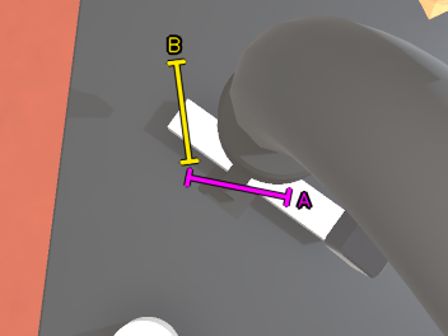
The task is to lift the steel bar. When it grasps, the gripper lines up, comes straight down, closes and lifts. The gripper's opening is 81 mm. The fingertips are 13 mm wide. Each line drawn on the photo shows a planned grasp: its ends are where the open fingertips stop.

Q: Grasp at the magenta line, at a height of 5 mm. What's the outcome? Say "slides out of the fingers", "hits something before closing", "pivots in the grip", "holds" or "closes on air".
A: hits something before closing
